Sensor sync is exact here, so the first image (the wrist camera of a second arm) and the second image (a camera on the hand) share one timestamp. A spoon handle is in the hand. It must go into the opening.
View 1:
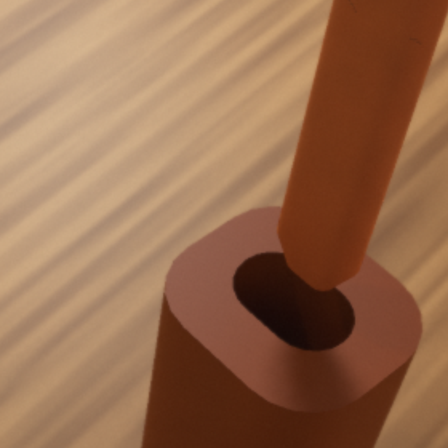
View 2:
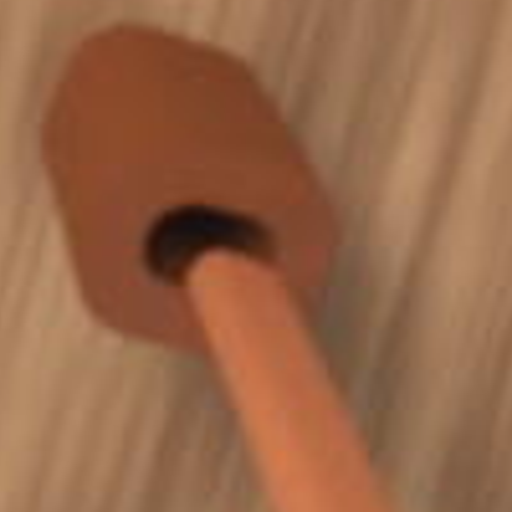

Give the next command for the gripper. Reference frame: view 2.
It's lined up and straight, so push it straight in.
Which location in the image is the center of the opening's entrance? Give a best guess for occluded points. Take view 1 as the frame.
(293, 300)
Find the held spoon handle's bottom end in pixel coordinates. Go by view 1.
(311, 270)
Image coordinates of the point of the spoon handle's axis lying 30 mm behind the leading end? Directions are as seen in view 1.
(375, 52)
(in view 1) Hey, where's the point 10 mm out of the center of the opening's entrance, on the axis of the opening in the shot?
(310, 240)
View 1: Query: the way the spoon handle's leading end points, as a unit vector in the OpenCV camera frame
[-0.05, 0.59, 0.81]
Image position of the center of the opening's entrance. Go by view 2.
(210, 251)
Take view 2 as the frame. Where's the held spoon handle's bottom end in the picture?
(228, 267)
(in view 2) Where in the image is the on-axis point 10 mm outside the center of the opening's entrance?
(228, 293)
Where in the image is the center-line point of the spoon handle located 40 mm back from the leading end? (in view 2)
(318, 472)
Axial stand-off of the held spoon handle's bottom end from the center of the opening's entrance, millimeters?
5.1 mm
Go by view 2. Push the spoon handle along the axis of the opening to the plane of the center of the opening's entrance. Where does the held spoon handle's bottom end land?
(219, 246)
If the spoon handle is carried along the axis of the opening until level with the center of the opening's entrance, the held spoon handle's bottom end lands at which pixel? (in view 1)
(302, 300)
